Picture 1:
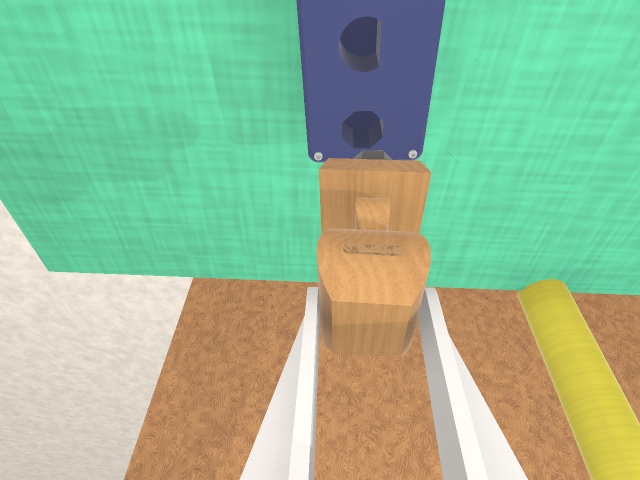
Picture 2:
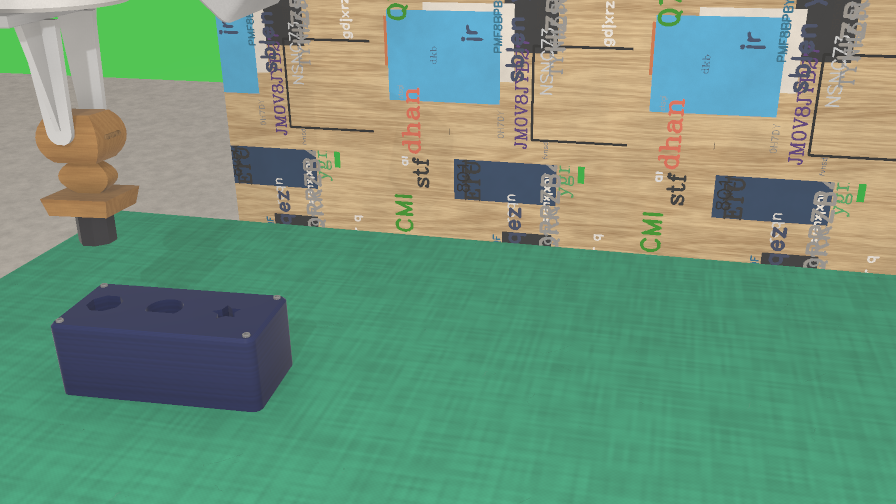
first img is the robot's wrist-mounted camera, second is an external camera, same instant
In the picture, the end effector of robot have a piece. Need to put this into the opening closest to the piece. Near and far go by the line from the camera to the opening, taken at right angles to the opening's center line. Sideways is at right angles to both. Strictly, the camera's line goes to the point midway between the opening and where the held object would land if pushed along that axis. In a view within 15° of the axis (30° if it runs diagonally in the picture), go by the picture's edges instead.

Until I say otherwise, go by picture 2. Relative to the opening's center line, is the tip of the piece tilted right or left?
Left
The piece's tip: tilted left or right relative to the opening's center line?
Left
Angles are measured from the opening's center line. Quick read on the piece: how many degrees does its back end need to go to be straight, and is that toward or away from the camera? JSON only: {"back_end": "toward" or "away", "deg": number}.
{"back_end": "toward", "deg": 4}
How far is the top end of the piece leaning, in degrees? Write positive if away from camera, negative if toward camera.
+4°
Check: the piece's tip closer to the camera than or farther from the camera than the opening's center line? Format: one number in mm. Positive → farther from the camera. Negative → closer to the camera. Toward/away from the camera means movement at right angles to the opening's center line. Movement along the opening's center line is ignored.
-4.1
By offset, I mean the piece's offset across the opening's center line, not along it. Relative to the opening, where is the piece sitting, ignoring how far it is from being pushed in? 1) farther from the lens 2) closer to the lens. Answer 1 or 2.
2
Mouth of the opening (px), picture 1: x=362, y=130
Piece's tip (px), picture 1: x=371, y=170
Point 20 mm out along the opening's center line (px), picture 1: x=364, y=151
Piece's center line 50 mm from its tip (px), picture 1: x=369, y=259
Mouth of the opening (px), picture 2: x=104, y=303
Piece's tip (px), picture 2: x=98, y=241
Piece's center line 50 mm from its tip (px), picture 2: x=85, y=158
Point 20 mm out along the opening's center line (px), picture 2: x=99, y=273
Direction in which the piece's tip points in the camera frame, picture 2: [0.02, 0.94, 0.33]
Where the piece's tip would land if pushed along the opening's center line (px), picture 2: x=110, y=304
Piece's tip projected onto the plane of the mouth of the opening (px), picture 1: x=366, y=121
